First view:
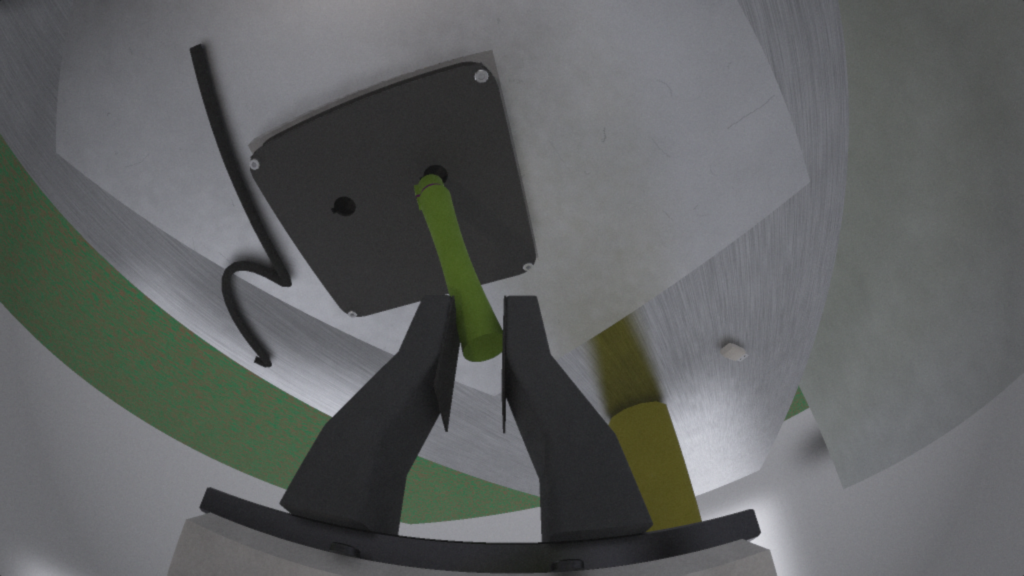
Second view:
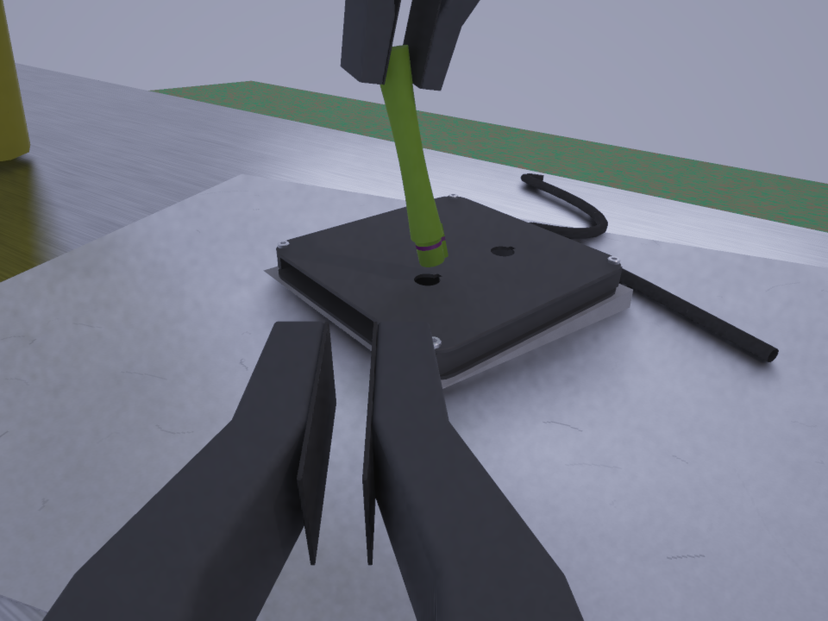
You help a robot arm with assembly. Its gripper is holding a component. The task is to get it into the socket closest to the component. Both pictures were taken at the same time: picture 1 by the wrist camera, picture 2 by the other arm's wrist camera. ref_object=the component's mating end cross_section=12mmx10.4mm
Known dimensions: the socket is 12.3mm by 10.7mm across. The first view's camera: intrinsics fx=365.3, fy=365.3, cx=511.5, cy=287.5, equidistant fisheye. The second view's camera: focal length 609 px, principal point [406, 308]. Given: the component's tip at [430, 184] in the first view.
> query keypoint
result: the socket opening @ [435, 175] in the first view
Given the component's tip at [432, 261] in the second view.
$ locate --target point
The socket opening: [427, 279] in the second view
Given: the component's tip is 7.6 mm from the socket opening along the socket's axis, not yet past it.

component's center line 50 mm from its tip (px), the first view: [457, 268]
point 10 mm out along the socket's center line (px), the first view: [435, 186]
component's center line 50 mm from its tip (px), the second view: [407, 138]
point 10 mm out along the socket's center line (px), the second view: [427, 257]
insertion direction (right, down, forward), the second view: [-0.01, 0.86, 0.50]
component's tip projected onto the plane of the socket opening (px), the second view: [431, 278]
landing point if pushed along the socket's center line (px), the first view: [430, 176]
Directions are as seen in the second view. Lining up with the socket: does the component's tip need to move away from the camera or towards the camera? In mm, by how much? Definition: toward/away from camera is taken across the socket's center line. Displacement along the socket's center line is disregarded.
towards, 1 mm
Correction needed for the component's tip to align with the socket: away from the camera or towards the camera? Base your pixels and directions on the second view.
towards
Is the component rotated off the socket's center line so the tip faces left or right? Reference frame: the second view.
right
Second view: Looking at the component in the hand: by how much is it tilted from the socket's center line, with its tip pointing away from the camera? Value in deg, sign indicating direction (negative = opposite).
-1
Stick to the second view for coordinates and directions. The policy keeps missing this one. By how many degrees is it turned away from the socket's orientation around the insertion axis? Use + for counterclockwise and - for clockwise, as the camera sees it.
-13°
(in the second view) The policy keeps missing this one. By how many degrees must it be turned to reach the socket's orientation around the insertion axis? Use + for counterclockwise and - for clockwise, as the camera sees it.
13°
